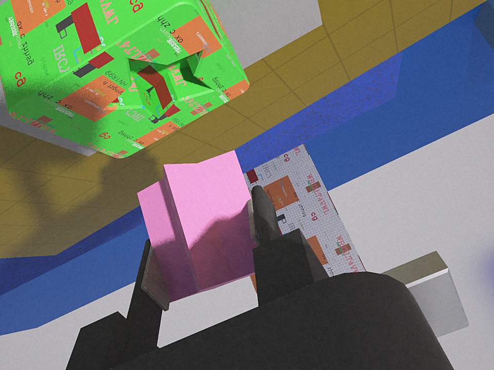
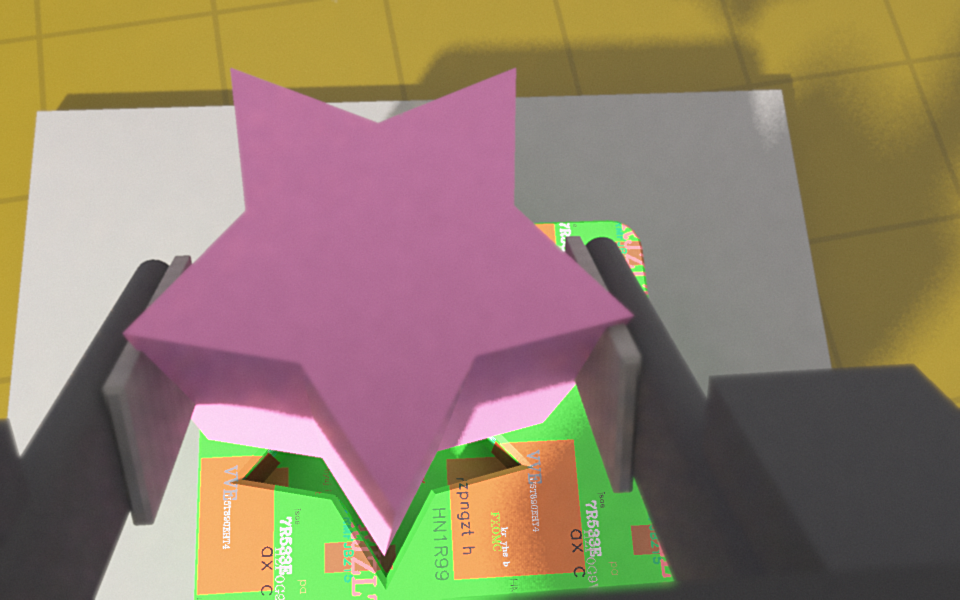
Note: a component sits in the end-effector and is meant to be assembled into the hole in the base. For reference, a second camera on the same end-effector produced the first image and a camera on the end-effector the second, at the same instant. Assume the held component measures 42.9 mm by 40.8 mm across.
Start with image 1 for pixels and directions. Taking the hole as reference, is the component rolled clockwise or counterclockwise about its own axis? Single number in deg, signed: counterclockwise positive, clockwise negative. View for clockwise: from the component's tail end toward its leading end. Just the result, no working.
+1

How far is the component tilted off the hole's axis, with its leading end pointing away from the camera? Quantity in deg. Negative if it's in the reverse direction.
-3

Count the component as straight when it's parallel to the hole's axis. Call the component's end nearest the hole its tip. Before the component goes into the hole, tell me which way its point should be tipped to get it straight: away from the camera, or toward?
Away

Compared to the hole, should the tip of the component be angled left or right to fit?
Left.

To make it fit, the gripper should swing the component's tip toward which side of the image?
Left

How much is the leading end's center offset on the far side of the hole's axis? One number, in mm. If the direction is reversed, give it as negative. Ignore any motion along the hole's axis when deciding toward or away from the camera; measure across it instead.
-0.7

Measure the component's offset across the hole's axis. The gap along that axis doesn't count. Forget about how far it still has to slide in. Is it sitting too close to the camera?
Yes
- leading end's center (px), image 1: (192, 175)
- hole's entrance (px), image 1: (163, 88)
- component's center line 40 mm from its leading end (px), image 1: (223, 273)
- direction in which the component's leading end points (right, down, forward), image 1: [-0.32, -0.92, 0.24]
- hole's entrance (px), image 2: (381, 426)
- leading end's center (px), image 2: (377, 378)
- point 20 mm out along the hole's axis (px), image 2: (374, 403)
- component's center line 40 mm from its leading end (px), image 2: (383, 264)
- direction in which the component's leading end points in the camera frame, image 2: [-0.11, 0.34, 0.94]
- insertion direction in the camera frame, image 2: [-0.04, 0.31, 0.95]
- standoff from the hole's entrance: 42.2 mm
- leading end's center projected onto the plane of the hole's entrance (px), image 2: (390, 432)
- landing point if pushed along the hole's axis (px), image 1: (159, 89)

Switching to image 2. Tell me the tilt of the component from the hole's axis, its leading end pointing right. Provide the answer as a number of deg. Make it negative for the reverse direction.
-4

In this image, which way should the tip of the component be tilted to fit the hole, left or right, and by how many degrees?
Right, 4 degrees

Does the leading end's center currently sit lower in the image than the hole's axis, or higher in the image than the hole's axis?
lower

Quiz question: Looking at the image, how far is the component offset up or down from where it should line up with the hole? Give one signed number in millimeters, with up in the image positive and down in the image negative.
-1.2 mm
